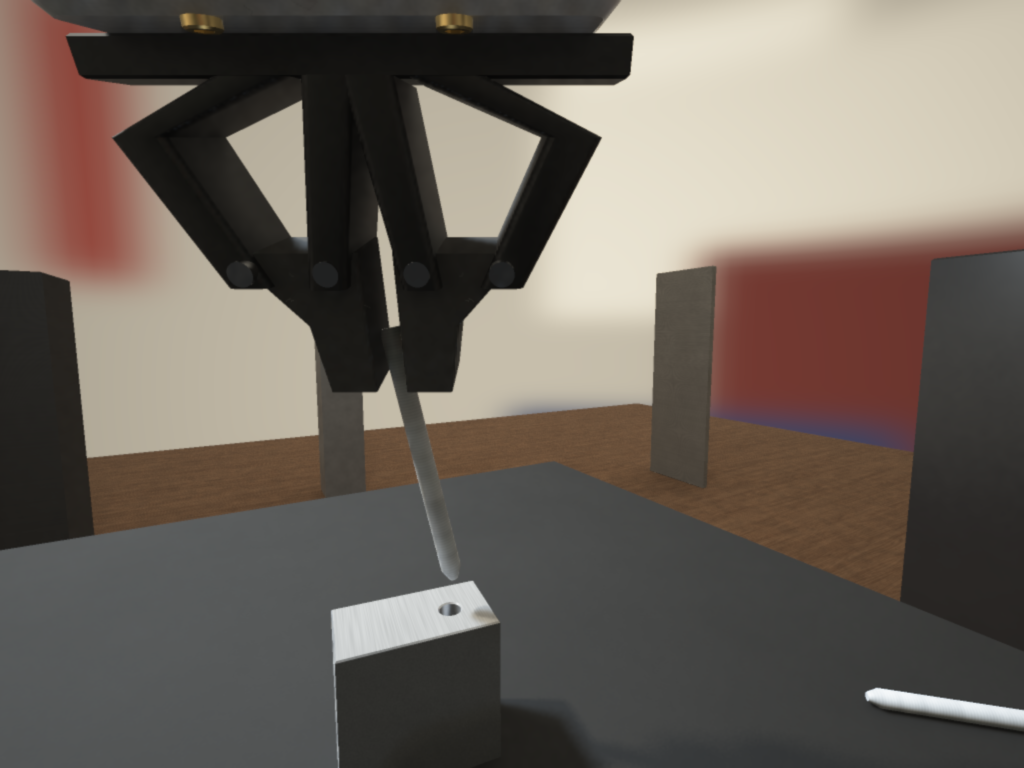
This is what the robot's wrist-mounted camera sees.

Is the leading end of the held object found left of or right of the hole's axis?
right
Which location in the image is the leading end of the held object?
(453, 577)
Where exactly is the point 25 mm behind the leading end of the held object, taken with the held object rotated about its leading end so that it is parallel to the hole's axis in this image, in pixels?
(452, 475)
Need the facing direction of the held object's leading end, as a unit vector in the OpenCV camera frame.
[0.20, 0.96, 0.19]
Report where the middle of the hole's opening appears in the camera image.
(450, 608)
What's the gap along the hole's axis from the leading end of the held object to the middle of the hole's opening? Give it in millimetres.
7.9 mm
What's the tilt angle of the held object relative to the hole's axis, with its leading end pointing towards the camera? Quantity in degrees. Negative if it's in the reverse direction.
-3
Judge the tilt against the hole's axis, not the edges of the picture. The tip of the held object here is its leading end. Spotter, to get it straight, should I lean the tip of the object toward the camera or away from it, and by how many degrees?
Toward the camera, 3°
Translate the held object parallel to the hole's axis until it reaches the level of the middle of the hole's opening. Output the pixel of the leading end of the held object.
(454, 609)
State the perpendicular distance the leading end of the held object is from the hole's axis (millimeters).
1.0
